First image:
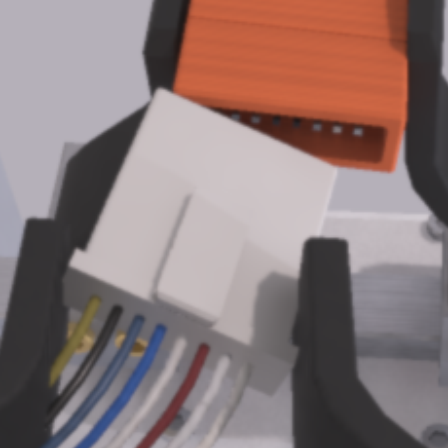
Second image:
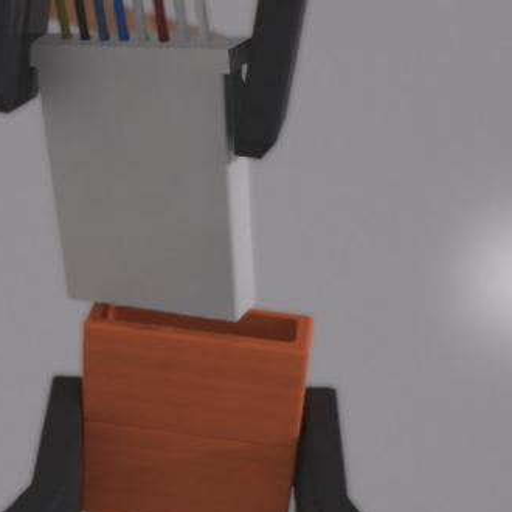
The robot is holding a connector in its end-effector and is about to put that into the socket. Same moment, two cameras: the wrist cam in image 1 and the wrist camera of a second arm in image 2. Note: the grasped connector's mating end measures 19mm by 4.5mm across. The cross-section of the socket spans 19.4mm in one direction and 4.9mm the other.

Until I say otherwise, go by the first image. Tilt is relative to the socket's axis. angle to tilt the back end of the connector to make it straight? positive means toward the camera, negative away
-2.1°

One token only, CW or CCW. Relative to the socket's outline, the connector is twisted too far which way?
CW

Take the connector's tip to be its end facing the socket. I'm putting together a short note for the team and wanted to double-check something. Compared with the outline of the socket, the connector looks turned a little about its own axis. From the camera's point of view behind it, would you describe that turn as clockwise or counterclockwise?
Clockwise

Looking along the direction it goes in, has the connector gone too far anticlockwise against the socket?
No

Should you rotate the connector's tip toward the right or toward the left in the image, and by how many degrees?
Toward the left, 7.8°

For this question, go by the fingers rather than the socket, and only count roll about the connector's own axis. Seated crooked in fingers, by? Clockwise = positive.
+16.8°

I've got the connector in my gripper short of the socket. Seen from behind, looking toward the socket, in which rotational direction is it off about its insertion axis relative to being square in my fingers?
Clockwise

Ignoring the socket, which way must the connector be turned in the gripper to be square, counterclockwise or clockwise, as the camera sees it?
It must be turned counterclockwise in the gripper.

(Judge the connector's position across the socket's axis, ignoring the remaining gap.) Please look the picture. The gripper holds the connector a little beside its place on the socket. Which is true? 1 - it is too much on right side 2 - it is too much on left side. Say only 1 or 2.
2
